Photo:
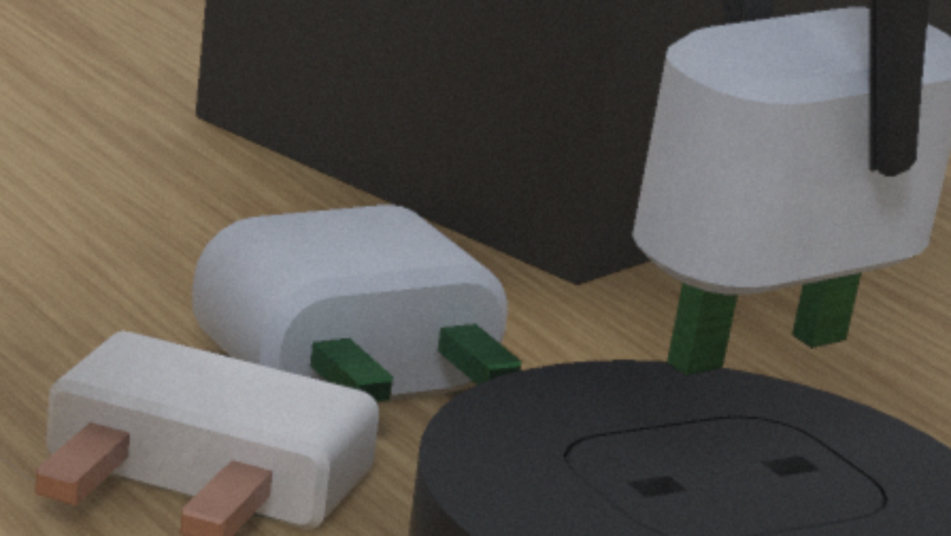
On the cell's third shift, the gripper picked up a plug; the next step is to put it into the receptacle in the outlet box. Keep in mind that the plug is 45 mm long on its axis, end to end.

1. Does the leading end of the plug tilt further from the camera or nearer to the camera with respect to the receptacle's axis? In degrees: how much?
Further, 3°
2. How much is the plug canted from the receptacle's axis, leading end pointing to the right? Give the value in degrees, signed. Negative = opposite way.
-2
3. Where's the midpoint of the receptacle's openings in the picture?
(724, 476)
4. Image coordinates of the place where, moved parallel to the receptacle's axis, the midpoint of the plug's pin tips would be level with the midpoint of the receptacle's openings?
(734, 480)
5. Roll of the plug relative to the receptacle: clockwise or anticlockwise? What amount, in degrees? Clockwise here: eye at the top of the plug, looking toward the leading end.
Anticlockwise, 7°
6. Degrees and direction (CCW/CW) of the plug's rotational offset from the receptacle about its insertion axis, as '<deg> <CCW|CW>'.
7 CCW
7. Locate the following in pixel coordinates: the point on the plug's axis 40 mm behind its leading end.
(816, 75)
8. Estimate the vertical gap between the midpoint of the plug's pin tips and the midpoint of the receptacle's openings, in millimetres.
18.9 mm
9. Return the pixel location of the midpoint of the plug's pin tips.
(757, 353)
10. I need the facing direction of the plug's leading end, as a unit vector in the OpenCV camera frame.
[-0.10, 0.89, 0.44]
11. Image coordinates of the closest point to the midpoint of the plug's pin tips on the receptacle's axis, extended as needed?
(746, 349)
